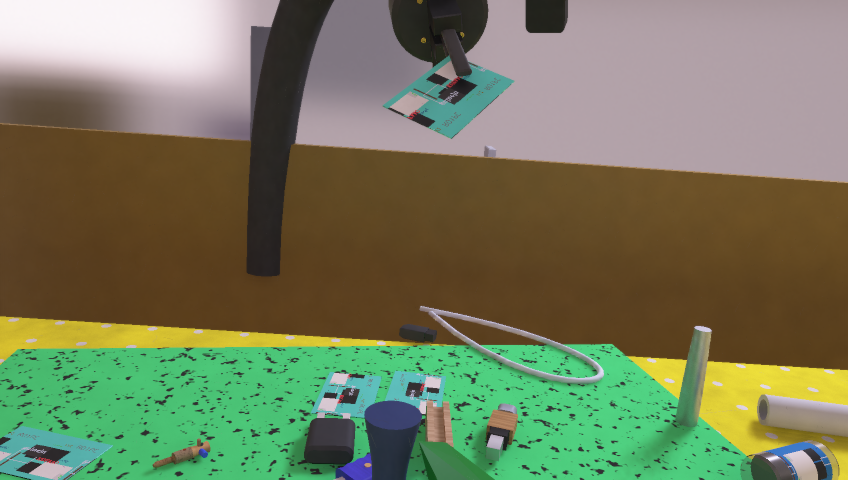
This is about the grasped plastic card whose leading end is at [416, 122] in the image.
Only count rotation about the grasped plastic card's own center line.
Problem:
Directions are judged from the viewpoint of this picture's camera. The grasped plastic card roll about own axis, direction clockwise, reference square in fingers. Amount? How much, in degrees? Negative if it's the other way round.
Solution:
12
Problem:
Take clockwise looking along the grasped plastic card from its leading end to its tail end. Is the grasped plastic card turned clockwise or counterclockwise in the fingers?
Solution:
clockwise
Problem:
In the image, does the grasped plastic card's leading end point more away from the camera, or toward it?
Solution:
toward
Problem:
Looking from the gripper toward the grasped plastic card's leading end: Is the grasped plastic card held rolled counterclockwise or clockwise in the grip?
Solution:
counterclockwise
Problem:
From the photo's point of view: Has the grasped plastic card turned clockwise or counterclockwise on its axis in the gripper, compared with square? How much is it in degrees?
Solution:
12 degrees clockwise
